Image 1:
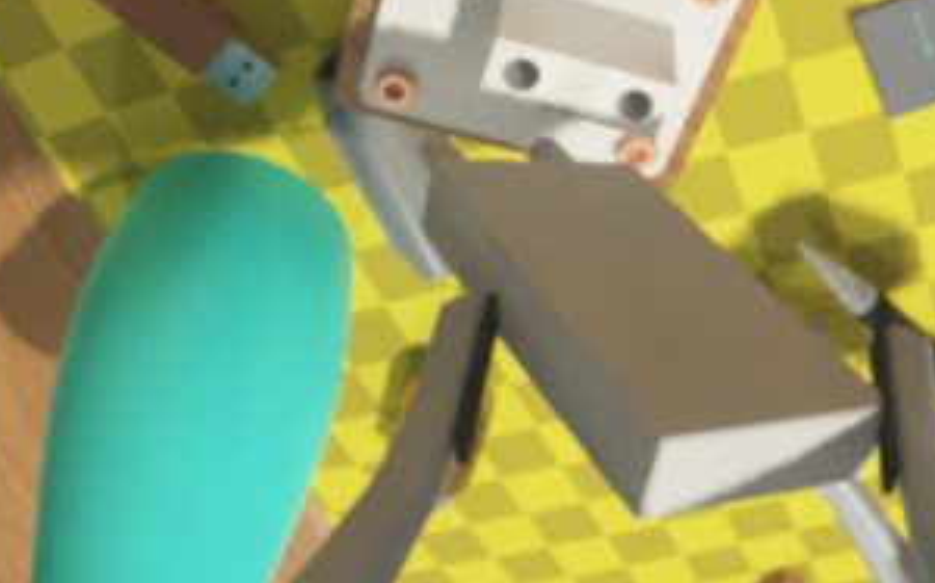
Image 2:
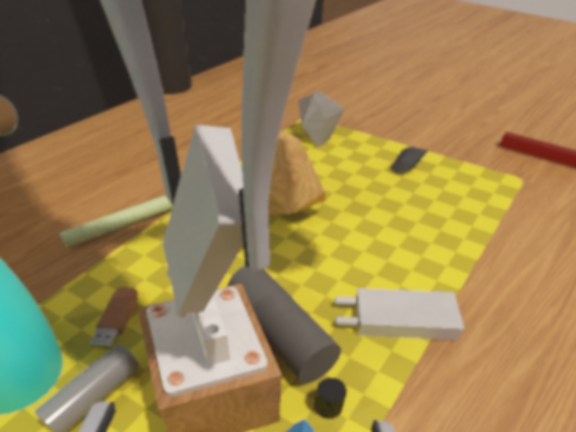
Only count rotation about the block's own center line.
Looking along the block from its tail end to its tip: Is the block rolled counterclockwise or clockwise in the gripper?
Clockwise
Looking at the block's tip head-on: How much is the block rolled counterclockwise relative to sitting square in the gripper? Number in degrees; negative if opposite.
14.2
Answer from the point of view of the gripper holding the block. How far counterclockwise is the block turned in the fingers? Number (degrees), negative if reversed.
-14.2
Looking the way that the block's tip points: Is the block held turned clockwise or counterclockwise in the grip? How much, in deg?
14.2 degrees clockwise
